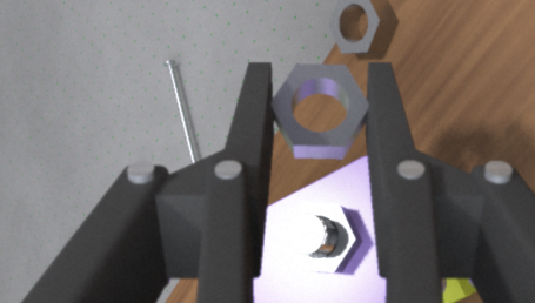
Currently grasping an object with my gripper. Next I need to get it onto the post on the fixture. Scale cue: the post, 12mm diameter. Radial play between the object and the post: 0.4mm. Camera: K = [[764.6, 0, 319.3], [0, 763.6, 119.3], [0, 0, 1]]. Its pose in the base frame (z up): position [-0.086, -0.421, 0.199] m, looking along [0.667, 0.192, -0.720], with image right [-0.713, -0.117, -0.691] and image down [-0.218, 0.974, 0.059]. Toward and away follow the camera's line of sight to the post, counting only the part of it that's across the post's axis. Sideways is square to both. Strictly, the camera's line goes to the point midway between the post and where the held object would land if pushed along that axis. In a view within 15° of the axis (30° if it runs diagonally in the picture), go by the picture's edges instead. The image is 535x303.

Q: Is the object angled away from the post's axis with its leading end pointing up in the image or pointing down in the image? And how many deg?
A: Down, 12°
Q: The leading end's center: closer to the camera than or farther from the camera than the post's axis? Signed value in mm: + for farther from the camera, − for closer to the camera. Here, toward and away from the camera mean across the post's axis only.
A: -2.3
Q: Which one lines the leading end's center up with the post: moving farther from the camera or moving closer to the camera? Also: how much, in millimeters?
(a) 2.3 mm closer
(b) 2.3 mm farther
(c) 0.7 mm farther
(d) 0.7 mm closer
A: b
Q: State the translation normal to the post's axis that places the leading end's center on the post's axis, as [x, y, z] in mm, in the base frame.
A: [3.8, 24.7, 12.0]
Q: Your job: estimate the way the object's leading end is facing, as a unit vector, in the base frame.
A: [0.56, 0.49, -0.66]
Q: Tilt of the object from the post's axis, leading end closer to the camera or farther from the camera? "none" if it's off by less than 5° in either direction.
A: Farther
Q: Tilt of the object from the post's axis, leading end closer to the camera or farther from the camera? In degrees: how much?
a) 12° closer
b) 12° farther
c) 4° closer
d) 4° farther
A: b
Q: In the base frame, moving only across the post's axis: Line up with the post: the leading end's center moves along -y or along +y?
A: +y
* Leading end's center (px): (320, 119)
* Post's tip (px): (304, 233)
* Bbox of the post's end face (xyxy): [284, 212, 324, 254]
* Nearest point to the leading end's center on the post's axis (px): (260, 222)
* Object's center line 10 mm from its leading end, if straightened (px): (307, 109)
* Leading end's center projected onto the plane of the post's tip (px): (355, 145)
